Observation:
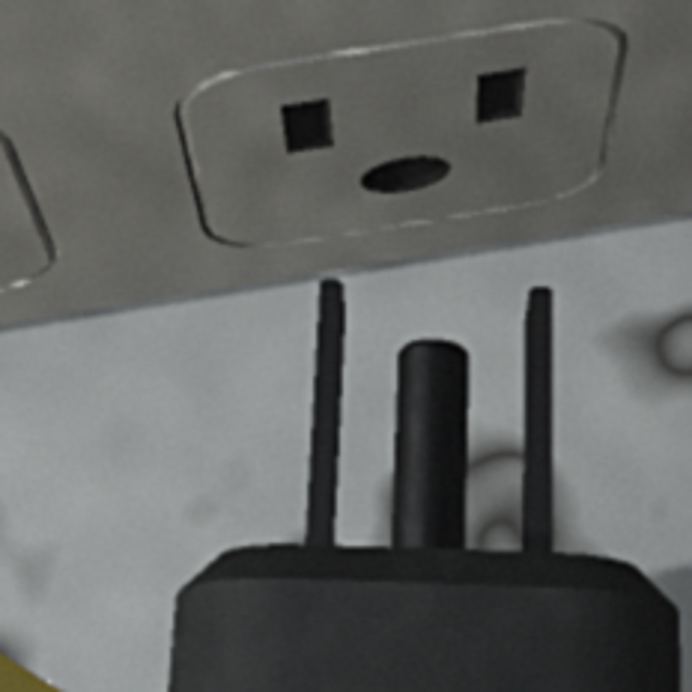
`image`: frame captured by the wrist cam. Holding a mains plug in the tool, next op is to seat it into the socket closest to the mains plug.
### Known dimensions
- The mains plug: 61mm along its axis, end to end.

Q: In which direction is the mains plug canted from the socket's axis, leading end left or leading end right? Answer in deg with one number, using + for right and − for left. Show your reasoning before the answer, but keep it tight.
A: Leading end at x=434, y=320
20 mm back along its center line: x=425, y=652
If it were straight, that would be at x=492, y=645
The difference has a component of 67.2 px left
At about 16.89 px/mm, that's 67.2 / 16.89 = 4.0 mm
Its rear end leans asin(4.0 / 20) = 12° that way, so its leading end points right
So: 12
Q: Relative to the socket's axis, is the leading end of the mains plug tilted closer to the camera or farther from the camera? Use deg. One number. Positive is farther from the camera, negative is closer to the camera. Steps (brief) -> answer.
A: If it were straight, the mains plug would be seen about 72° from end-on
It's seen about 73° from end-on
Its rear end leans 73 - 72 = 1° farther from the camera, so its leading end points closer to the camera
So: -1
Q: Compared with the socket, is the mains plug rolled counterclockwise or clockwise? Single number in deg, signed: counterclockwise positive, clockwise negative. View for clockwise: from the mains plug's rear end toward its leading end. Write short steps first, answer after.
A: Across its leading end, its midline runs from x=323, y=316 to x=546, y=324
Matched to the socket, that would run from x=323, y=317 to x=546, y=323
So it's rolled about 0°
So: 0
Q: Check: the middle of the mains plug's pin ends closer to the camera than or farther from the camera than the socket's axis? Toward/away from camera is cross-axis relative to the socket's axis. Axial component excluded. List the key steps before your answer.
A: Leading end at x=434, y=320, socket at x=404, y=142
Gap along the axis ≈ 12.7 mm
Pushed straight in, it lands at x=402, y=137
Its miss has a component of 4.7 px closer to the camera
Scale that way ≈ 5.77 px/mm
Offset = 4.7 / 5.77 = 0.8 mm
So: Closer
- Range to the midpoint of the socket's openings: 15.1 cm
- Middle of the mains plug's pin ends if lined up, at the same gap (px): x=437, y=324
